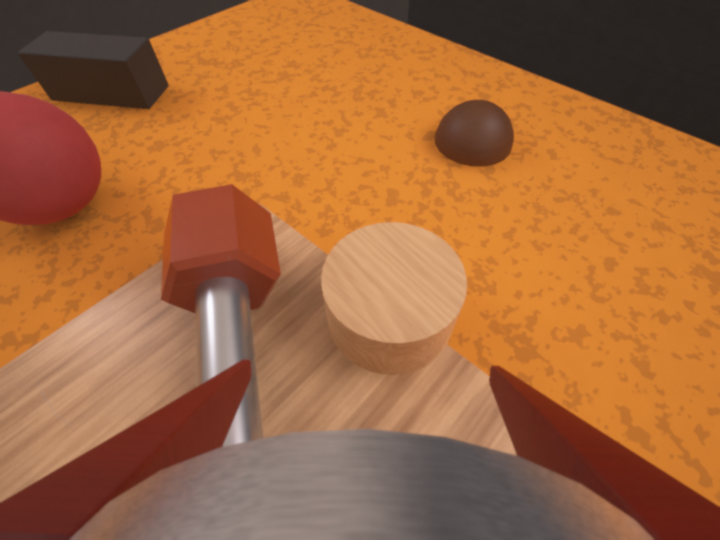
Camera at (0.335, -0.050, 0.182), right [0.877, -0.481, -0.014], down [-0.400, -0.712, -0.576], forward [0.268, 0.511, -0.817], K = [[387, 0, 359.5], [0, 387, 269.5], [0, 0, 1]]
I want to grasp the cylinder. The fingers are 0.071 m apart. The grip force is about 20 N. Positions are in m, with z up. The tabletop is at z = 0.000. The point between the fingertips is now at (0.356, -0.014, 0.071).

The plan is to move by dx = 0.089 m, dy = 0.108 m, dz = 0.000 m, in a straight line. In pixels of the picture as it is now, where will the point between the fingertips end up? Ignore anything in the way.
(417, 105)

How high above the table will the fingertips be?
0.071 m

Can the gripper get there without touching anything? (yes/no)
yes

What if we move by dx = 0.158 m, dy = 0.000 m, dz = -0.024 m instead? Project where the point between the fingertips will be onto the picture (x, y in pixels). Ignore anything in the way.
(669, 227)

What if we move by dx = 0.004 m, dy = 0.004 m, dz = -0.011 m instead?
(372, 368)

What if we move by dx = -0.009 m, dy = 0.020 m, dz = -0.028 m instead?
(322, 363)

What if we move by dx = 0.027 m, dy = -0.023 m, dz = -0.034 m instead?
(467, 423)

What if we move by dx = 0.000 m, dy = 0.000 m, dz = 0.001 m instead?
(369, 369)

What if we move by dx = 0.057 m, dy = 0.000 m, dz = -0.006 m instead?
(510, 300)

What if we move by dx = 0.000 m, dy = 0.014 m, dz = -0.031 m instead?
(351, 369)

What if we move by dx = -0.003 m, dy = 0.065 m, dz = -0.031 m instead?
(291, 276)
